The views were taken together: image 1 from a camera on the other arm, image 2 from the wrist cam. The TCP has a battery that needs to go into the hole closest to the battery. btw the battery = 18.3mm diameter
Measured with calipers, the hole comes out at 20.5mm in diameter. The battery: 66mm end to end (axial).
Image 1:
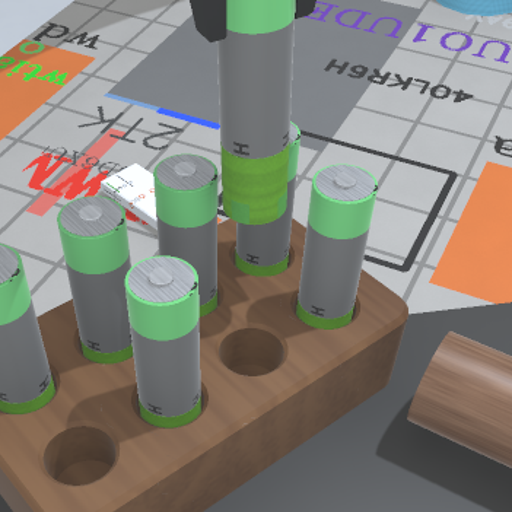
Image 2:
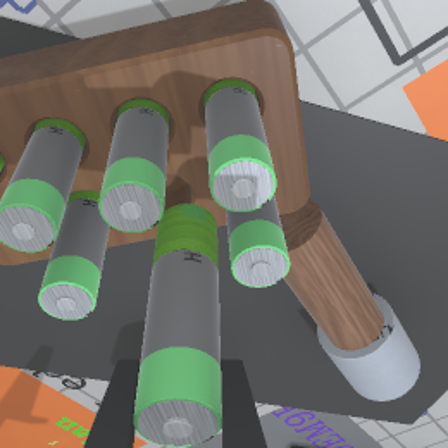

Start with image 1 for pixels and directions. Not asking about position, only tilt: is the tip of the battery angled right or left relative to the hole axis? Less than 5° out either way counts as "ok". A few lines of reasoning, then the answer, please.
Tip at [254, 205]
50 mm back along its center line: [255, 26]
If it were straight, that would be at [264, 27]
The difference has a component of 8.9 px left
At about 4.27 px/mm, that's 8.9 / 4.27 = 2.1 mm
Its rear end leans asin(2.1 / 50) = 2° that way, so its tip points right
Answer: ok
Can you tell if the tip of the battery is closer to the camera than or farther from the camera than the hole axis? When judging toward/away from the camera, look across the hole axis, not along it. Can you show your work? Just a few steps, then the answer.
Image 1: tip at [254, 205], hole at [251, 348]
Image 2: tip at [187, 226], hole at [166, 197]
Let g be the gap along the axis, d the offset away from image 1's camera, and s the offset to the right in image 1
s ≈ -1.5 mm
In image 1 it looks 40.7 mm out along the axis: 0.68 g + 0.73 d = 40.7
In image 2 it looks 8.6 mm out along the axis: 0.6 g - 0.72 d + 0.34 s = 8.6
Solving: g = 38.8 mm, d = 19.6 mm
Answer: Farther
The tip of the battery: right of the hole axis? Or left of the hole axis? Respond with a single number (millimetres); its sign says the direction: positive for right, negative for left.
-1.5
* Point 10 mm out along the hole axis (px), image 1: [252, 326]
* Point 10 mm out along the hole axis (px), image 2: [165, 213]
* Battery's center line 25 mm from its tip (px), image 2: [184, 285]
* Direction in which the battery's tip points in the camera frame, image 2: [0.00, -0.59, 0.81]
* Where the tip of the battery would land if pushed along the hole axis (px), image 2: [187, 159]
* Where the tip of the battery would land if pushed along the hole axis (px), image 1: [249, 305]
